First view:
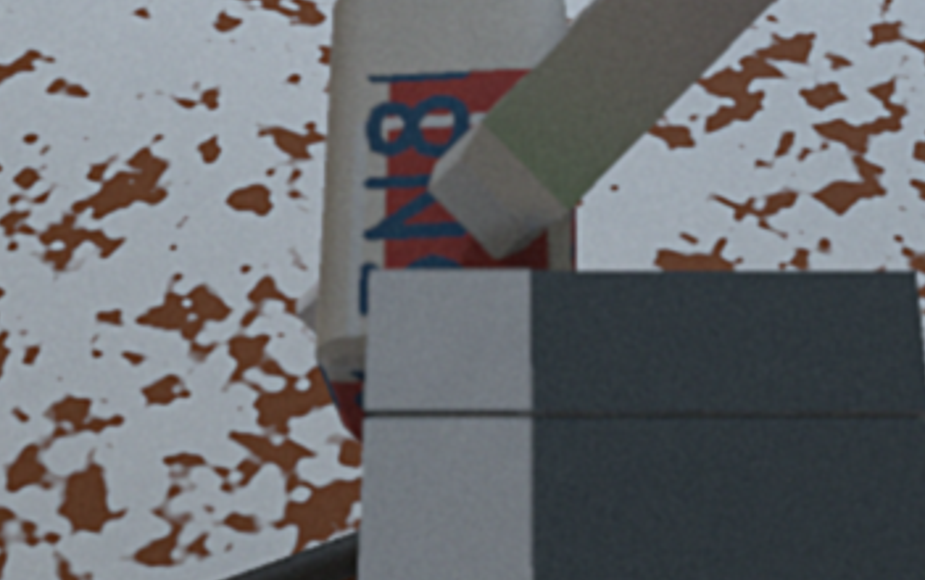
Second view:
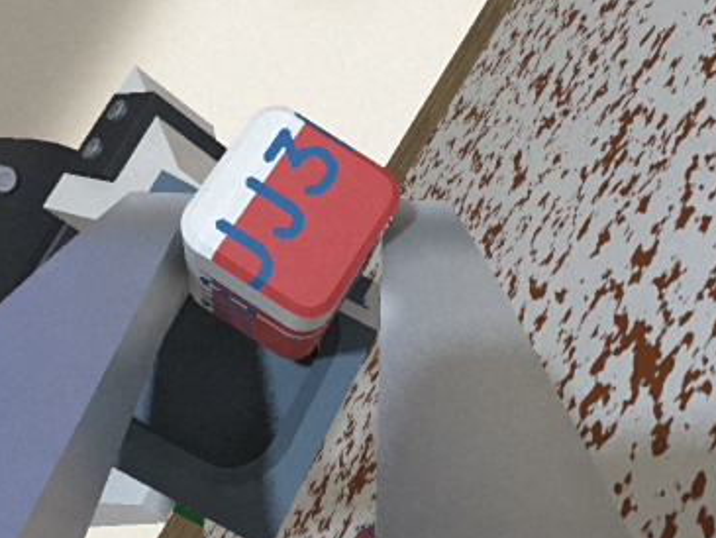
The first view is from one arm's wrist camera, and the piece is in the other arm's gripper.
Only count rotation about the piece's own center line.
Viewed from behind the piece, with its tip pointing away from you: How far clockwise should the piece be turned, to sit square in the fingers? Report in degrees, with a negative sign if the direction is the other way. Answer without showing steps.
-30
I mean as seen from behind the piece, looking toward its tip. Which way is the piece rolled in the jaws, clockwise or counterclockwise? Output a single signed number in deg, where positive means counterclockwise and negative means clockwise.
-30
